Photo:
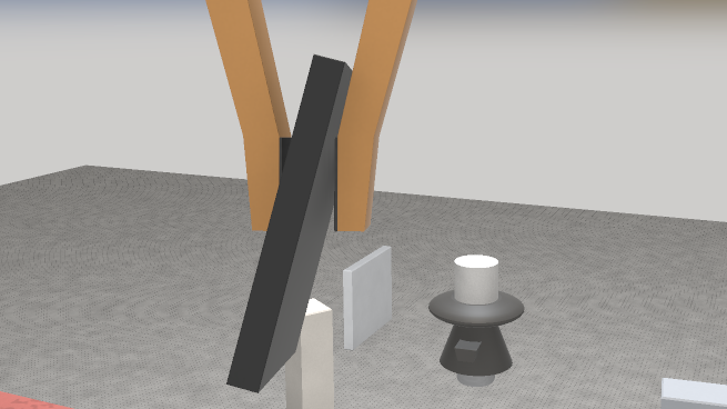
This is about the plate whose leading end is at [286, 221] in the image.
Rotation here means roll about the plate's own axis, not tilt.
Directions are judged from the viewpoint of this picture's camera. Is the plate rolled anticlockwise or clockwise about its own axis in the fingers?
Clockwise
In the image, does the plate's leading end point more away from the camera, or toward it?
Toward
